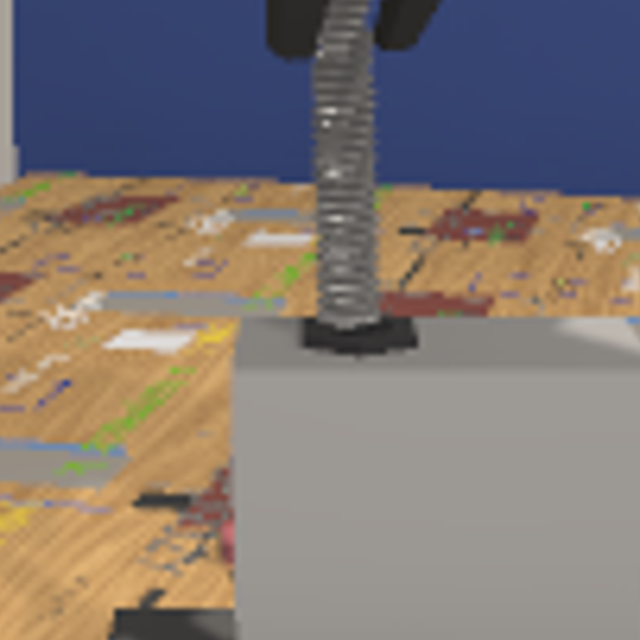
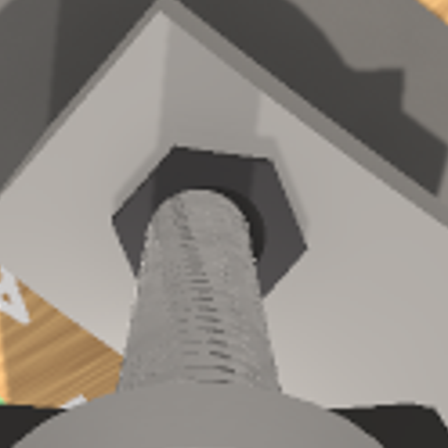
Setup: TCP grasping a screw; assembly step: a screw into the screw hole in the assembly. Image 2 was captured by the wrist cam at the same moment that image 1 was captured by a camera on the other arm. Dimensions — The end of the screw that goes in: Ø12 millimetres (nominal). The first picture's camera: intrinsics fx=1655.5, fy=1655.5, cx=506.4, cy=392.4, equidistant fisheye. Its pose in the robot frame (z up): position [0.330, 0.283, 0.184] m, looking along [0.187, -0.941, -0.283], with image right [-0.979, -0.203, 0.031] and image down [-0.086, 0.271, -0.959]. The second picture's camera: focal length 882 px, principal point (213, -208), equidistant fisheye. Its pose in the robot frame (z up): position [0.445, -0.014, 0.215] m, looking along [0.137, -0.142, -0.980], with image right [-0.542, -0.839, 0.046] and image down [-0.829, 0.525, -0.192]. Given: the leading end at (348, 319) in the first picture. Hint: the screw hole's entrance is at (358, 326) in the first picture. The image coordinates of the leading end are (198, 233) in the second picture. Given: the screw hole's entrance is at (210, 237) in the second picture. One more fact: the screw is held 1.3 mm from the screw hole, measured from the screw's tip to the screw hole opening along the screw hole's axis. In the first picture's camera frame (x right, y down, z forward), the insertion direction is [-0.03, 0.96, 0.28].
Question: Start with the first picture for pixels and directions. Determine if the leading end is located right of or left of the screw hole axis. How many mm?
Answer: left, 1.7 mm

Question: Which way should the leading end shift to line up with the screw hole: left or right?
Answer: right

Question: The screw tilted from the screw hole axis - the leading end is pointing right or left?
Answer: right

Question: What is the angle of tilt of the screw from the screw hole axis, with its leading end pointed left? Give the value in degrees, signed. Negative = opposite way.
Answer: -2
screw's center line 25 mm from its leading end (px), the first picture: (344, 184)
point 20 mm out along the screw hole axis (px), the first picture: (359, 218)
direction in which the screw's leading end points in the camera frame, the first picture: [0.01, 0.96, 0.29]
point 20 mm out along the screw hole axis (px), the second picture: (219, 296)
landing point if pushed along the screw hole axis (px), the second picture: (197, 230)
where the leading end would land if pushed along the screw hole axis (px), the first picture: (348, 326)
